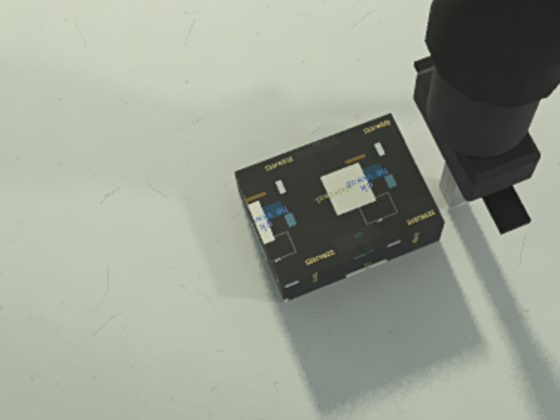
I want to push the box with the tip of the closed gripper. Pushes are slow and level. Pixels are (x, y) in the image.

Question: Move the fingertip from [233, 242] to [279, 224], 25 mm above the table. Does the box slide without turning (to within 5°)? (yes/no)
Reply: yes
